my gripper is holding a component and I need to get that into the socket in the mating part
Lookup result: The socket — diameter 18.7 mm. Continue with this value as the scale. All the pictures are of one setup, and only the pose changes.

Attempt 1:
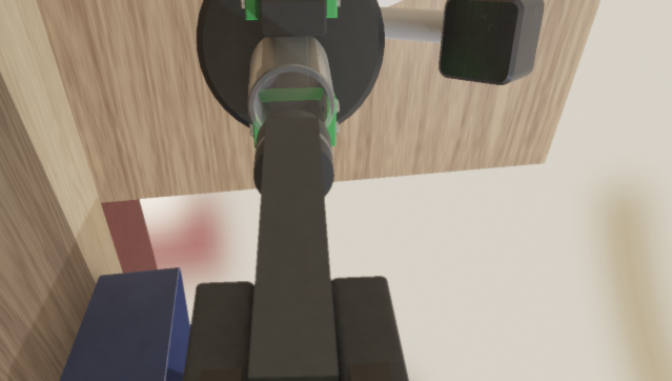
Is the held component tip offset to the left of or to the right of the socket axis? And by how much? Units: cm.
0.00 cm
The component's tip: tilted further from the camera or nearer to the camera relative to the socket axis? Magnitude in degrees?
0°
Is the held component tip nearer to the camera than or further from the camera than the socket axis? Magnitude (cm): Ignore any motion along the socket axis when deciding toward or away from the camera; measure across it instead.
0.01 cm further

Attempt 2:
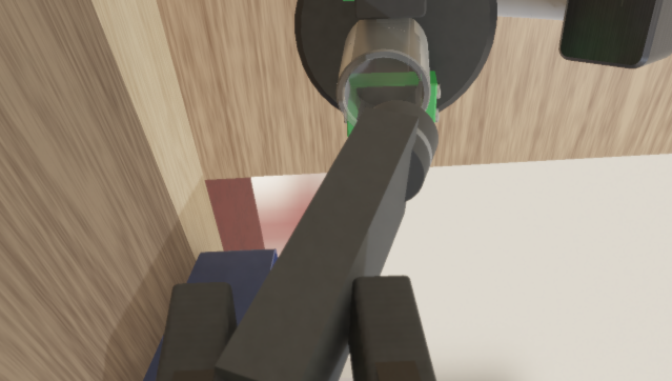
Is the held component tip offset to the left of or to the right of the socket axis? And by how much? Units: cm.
0.45 cm right
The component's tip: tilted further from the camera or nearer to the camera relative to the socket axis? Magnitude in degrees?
1° nearer
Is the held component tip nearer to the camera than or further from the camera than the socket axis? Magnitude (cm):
0.22 cm further

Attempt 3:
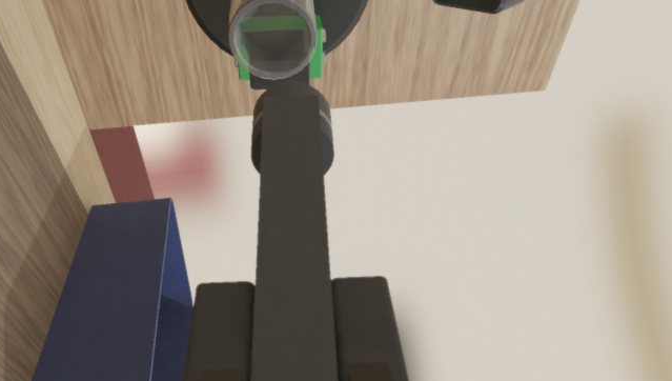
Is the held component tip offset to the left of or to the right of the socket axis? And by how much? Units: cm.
0.41 cm right
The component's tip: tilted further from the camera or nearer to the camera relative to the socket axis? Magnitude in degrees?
0°
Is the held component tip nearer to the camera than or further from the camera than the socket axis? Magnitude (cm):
0.30 cm further

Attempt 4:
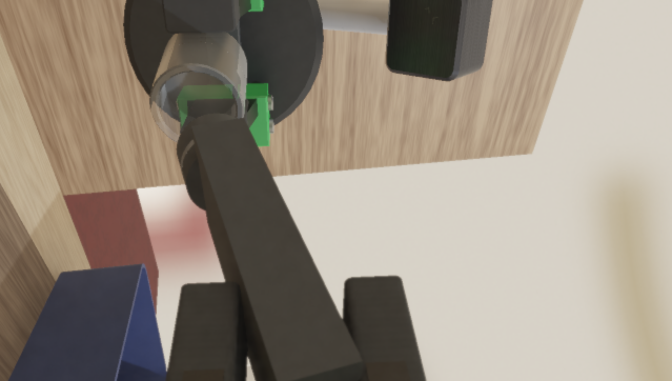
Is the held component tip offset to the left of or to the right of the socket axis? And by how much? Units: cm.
0.54 cm right
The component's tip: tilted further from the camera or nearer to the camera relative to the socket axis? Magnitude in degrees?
5° further
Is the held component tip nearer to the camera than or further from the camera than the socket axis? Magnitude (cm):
0.20 cm further

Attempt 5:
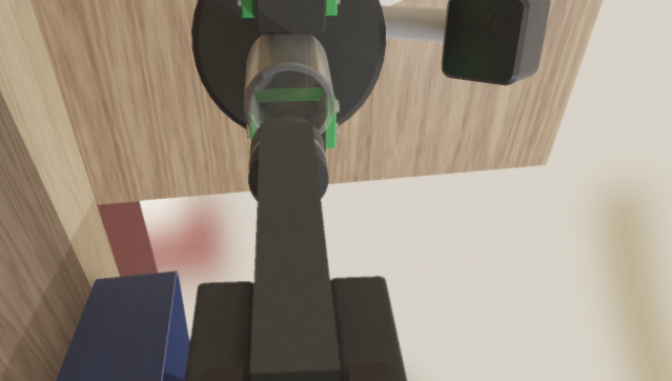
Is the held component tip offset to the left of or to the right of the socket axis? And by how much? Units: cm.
0.09 cm left
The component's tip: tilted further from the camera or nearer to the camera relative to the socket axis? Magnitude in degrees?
2° further
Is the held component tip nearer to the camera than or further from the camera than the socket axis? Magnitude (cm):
0.45 cm further

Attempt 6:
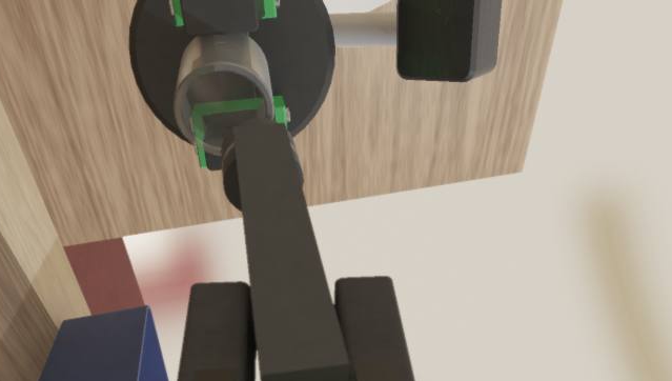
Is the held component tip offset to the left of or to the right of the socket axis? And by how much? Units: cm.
0.74 cm right
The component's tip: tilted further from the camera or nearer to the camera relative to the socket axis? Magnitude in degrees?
1° nearer
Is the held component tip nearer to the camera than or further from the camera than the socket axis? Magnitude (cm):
0.92 cm further
